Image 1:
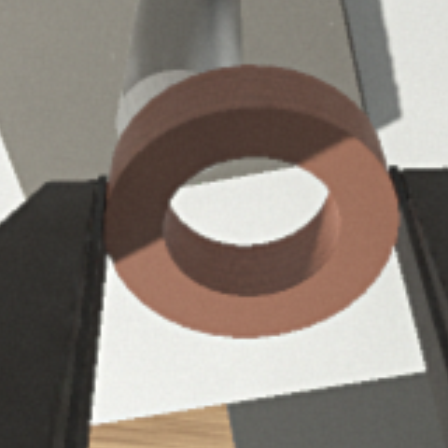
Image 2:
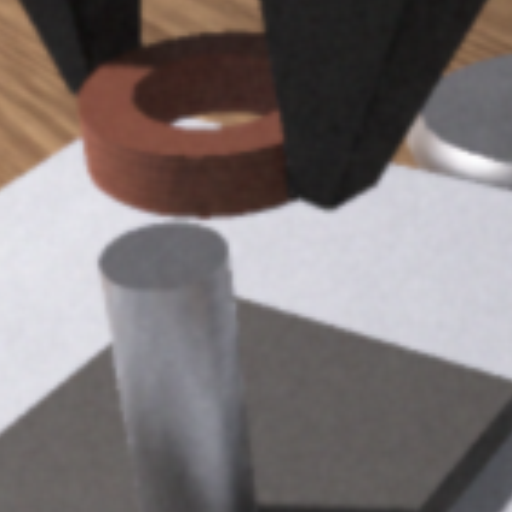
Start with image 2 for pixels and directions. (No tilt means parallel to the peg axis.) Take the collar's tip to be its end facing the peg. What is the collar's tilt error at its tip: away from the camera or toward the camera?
The tip is off by 2° away from the camera.

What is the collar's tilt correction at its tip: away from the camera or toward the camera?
The tip needs 2° toward the camera.

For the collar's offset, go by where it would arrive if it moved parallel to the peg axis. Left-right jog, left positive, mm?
7 mm

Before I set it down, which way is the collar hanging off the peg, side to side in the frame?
Right

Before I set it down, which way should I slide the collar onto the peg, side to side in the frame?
Left

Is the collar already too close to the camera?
Yes
